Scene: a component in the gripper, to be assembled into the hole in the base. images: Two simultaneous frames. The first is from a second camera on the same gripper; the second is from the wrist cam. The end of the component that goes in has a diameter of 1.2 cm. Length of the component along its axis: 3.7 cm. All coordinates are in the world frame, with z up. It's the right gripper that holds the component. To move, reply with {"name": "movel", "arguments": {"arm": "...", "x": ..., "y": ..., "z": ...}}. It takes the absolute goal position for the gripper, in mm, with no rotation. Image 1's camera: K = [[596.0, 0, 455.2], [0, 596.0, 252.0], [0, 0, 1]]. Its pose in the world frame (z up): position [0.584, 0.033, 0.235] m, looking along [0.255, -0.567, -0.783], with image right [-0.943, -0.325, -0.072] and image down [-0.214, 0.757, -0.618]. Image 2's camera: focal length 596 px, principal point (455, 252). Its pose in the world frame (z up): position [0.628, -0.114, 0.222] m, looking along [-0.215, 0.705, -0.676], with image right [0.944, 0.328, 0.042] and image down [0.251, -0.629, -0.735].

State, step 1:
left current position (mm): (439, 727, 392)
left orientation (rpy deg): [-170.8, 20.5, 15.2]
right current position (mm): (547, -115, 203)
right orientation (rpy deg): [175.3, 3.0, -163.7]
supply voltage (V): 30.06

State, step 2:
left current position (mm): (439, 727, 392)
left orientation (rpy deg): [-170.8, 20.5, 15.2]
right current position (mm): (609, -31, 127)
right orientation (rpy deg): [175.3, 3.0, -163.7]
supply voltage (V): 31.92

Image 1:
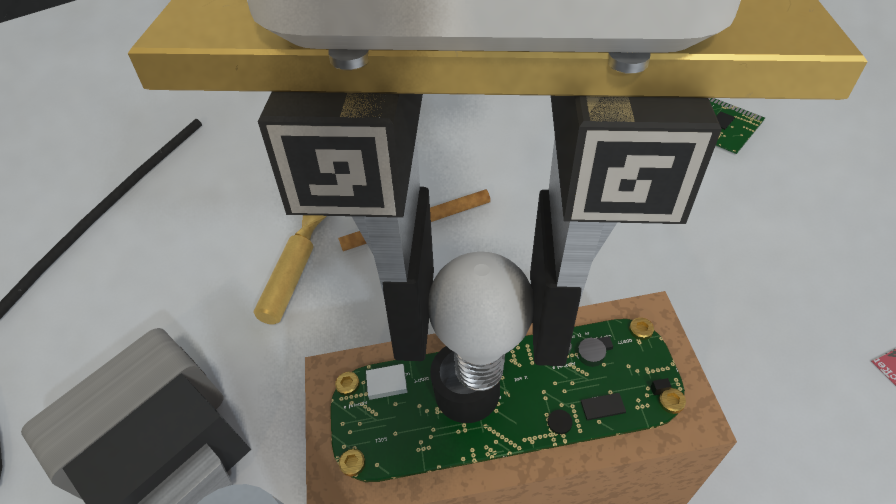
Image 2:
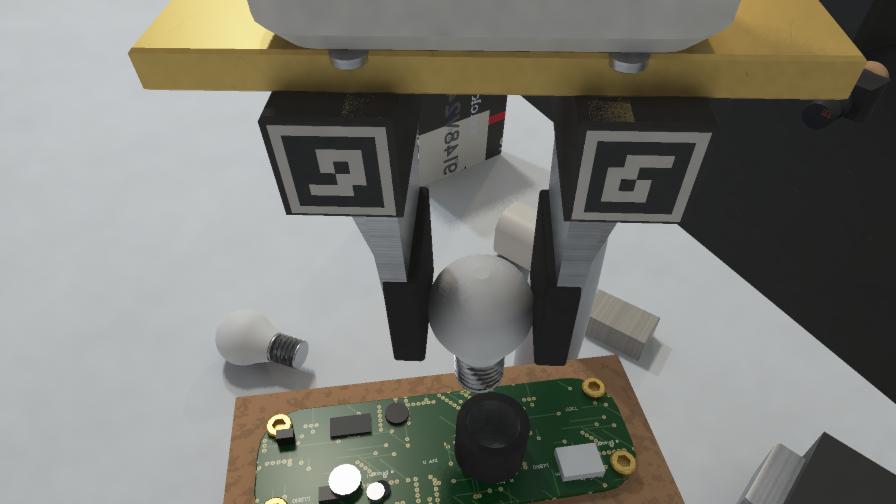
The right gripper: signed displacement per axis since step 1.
(62, 84, -76)
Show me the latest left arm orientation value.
[-170.8, 20.5, 15.2]
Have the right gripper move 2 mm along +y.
{"name": "movel", "arguments": {"arm": "right", "x": 609, "y": -29, "z": 127}}
